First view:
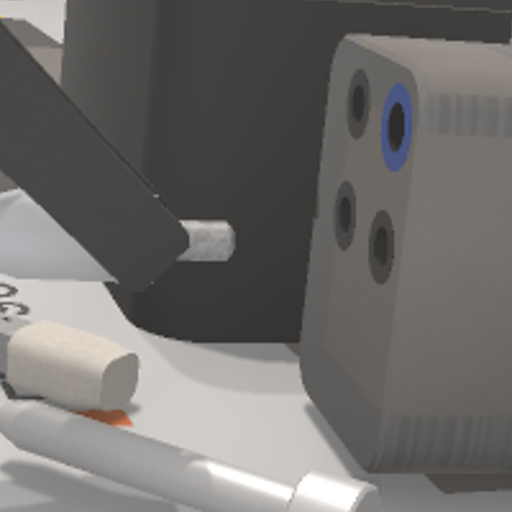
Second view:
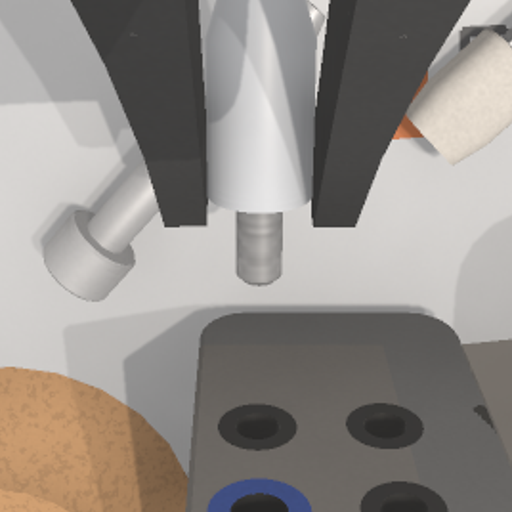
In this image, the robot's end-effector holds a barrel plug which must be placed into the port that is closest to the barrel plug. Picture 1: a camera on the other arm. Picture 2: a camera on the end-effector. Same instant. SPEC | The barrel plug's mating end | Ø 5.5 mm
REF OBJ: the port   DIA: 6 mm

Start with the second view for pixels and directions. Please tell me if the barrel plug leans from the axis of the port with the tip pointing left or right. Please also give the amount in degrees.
0.0°
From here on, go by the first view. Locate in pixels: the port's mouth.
[381, 247]
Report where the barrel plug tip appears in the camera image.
[231, 242]
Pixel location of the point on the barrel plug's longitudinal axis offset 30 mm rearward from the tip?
[13, 233]
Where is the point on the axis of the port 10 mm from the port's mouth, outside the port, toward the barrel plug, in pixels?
[313, 244]
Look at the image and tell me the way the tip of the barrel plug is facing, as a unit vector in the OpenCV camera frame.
[0.97, 0.05, 0.22]
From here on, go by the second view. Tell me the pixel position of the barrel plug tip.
[258, 279]
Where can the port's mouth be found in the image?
[257, 426]
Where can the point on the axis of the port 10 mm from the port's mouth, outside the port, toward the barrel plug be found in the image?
[258, 363]
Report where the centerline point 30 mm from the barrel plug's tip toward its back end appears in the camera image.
[260, 31]
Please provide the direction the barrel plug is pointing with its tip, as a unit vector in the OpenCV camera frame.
[0.00, 0.87, 0.50]
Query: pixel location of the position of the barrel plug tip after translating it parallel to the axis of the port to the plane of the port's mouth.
[257, 426]
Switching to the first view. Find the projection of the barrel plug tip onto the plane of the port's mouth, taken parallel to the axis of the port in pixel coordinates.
[381, 247]
